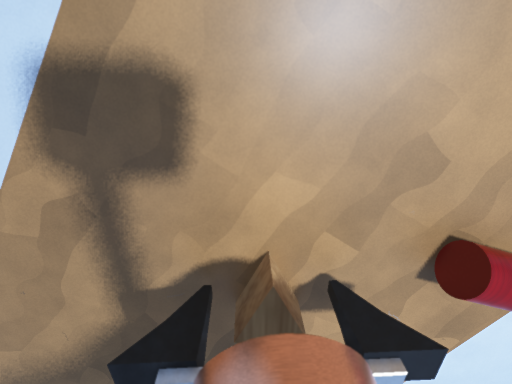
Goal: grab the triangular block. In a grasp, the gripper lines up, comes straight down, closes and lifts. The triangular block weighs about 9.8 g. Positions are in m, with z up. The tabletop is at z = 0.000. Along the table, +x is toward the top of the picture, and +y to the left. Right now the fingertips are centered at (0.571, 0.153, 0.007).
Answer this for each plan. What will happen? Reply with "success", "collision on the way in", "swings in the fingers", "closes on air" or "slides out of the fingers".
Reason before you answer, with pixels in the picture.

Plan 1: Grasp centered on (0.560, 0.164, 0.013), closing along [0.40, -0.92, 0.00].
Open fingertips: (196, 330) and (303, 294)
Their height above the table: 0.013 m
Way in: clear.
The fingers overlap it by 0.011 m from their tips.
Width at the pads: 0.032 m
Once gripped, the pads press on it head-on.
Weight: about 9.8 g
Center of mass: (269, 303), 0.005 m horizontally from the middle of where it's gripped
The pads can hold that.
Answer: success
